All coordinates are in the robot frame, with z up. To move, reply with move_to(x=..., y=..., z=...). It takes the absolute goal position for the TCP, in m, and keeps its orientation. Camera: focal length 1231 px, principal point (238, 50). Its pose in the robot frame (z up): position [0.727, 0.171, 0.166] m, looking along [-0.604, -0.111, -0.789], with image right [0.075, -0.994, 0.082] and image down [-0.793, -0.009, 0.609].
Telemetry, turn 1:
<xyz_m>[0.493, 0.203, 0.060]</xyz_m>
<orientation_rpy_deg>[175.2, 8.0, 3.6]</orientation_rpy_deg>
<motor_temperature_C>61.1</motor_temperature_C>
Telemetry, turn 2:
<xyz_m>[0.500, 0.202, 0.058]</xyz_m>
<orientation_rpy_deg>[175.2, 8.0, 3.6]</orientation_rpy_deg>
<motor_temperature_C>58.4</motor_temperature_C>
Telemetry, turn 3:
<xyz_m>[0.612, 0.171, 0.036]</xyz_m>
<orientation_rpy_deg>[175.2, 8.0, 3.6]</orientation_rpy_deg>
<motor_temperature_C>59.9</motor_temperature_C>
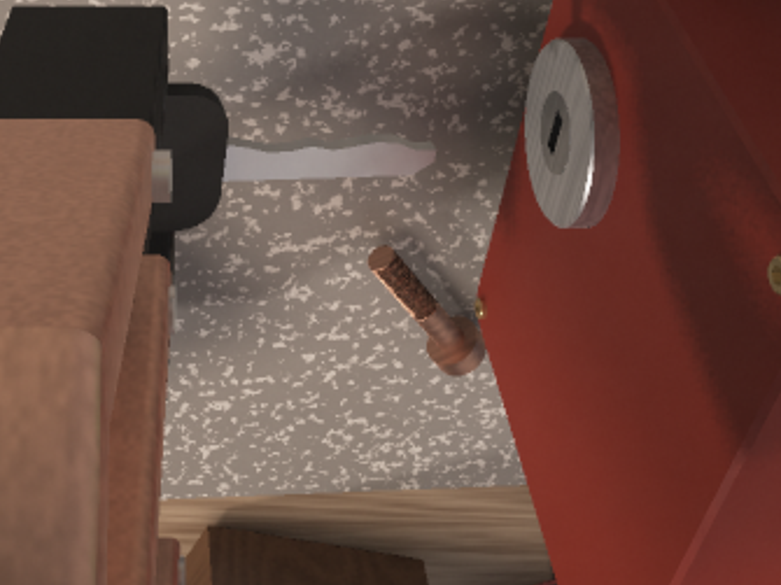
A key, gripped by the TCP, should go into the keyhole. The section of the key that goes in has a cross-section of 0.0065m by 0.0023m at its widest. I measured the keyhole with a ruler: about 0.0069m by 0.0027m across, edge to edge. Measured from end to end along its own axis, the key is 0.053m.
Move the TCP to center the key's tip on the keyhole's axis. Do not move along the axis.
move_to(x=0.612, y=0.171, z=0.032)
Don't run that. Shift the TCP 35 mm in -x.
move_to(x=0.577, y=0.171, z=0.036)
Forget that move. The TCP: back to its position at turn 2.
move_to(x=0.500, y=0.202, z=0.058)
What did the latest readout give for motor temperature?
59.9 C
